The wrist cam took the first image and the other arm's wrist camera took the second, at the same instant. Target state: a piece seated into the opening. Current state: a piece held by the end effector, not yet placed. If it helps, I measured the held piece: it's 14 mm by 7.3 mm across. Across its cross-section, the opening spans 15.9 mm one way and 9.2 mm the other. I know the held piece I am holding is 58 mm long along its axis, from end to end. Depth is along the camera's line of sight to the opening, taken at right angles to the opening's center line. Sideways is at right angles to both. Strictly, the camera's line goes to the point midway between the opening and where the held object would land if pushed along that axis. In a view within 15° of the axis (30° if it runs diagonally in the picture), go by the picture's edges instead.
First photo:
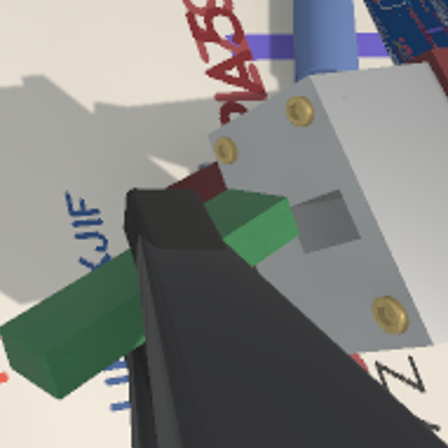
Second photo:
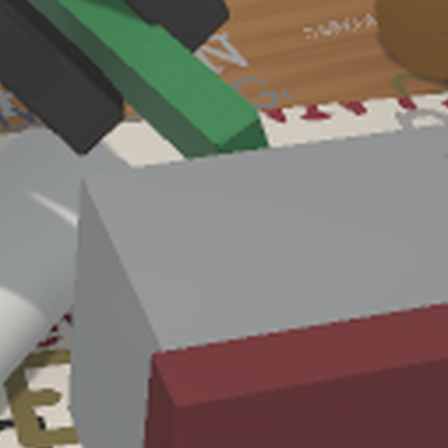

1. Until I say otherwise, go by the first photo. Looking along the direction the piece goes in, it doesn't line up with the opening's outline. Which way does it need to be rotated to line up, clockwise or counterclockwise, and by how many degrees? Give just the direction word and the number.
counterclockwise 23
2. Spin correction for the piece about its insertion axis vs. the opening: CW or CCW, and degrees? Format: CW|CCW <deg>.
CCW 23
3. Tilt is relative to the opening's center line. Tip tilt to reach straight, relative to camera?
3° toward the camera.
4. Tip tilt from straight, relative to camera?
3° away from the camera.
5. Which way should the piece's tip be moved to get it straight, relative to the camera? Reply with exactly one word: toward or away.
toward
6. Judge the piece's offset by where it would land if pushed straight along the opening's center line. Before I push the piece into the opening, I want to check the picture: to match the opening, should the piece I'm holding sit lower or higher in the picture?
lower
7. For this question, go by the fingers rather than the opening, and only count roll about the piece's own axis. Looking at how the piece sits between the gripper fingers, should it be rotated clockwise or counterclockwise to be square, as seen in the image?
Clockwise
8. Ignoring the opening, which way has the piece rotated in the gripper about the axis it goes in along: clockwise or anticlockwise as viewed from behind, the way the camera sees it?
anticlockwise
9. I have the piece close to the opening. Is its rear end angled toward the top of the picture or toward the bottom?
Bottom
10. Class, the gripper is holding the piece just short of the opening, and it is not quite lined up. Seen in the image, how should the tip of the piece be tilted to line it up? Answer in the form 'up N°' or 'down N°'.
down 16°
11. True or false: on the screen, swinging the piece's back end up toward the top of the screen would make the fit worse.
False
